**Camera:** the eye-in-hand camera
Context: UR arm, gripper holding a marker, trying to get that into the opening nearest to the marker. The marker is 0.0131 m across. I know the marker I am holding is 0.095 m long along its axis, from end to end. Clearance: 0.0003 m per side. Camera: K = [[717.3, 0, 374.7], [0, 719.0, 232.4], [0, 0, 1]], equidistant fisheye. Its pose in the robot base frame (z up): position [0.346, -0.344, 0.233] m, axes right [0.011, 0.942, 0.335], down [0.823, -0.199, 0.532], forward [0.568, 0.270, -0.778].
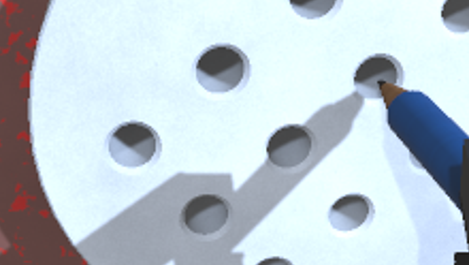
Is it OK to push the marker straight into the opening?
Yes. It's lined up and straight, so slide it straight in.

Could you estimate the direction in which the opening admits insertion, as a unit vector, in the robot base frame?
[0.00, 0.00, -1.00]

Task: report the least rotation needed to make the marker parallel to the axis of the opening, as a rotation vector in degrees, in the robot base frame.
[0, 0, 0]
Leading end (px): [379, 81]
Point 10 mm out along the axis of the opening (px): [389, 92]
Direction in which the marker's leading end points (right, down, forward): [-0.34, -0.53, 0.78]
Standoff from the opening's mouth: 1.6 mm
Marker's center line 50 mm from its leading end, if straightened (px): [451, 158]
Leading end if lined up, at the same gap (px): [379, 82]
